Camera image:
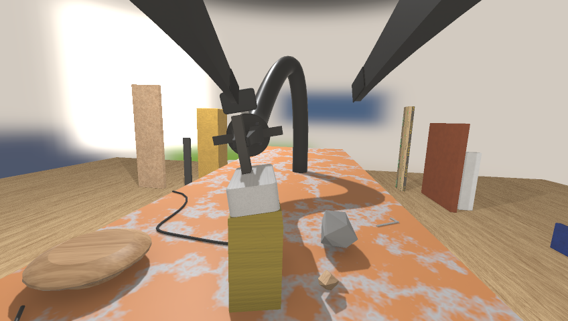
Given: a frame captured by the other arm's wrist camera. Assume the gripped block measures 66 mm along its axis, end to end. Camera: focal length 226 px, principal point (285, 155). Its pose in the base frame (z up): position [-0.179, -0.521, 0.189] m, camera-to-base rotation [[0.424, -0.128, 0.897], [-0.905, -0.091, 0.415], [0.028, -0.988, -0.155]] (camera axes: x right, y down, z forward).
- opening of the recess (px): (247, 172)
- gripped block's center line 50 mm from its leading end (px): (239, 129)
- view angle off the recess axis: 77 degrees
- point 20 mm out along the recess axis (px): (245, 155)
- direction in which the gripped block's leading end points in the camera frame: [0.15, 0.97, 0.17]
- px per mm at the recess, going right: 0.9
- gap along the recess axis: 0.4 mm
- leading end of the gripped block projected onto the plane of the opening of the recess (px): (247, 172)
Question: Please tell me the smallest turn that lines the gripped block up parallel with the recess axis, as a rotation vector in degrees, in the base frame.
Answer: [2, 1, 0]
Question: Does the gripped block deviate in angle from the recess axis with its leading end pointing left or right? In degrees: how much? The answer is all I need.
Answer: right, 3 degrees
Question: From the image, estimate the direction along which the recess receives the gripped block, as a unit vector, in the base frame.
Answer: [0.07, -0.11, -0.99]
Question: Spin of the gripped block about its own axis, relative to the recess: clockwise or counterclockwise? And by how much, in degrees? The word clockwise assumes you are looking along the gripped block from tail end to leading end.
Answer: Unclear from this view: probably between 11 degrees clockwise and 17 degrees counterclockwise. A closer look or another angle would help.
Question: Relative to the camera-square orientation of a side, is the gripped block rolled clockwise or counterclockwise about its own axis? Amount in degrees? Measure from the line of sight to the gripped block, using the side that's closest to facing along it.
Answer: Hard to tell from this view: probably between 26 degrees clockwise and 3 degrees counterclockwise. I'd look again from closer, or from another side.
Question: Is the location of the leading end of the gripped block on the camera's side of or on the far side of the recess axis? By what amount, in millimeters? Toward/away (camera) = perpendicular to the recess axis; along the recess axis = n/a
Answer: Can't tell exactly from this view: somewhere between 8.0 mm to the camera's side and 14.0 mm to the far side. A closer look or another angle would help.
